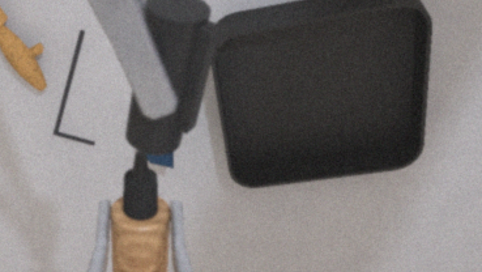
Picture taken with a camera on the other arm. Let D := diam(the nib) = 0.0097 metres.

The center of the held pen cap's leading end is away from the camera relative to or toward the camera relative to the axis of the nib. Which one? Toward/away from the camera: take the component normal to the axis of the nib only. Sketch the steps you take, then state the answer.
Leading end at (153,138), nib at (140,153)
Gap along the axis ≈ 11.9 mm
Pushed straight on, it lands at (152,180)
Its miss has a component of 26.8 px toward the camera
Scale that way ≈ 2.39 px/mm
Offset = 26.8 / 2.39 = 11.2 mm
=> Toward
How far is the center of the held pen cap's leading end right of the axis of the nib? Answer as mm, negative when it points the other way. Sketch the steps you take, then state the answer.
Leading end at (153,138), nib at (140,153)
Gap along the axis ≈ 11.9 mm
Pushed straight on, it lands at (152,180)
Its miss has a component of 11.8 px right
Scale that way ≈ 4.08 px/mm
Offset = 11.8 / 4.08 = 2.9 mm
=> 2.9
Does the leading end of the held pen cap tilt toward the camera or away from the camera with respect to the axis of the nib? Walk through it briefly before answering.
Leading end at (153,138)
30 mm back along its center line: (176,17)
If it were straight, that would be at (155,11)
The difference has a component of 4.4 px toward the camera
At about 2.05 px/mm, that's 4.4 / 2.05 = 2.1 mm
Its tail end leans asin(2.1 / 30) = 4° that way, so its leading end points away from the camera
=> Away
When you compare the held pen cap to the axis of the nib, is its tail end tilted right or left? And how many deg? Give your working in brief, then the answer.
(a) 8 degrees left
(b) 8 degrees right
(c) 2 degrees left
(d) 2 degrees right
Leading end at (153,138)
30 mm back along its center line: (176,17)
If it were straight, that would be at (155,11)
The difference has a component of 20.5 px right
At about 5.08 px/mm, that's 20.5 / 5.08 = 4.0 mm
Its tail end leans asin(4.0 / 30) = 8° that way, so its leading end points left
=> b
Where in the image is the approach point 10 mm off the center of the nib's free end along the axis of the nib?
(141,119)
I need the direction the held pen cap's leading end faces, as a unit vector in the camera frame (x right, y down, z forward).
[-0.11, 0.73, 0.68]
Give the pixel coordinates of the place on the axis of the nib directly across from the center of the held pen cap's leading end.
(141,112)
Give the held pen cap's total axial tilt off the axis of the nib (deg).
9
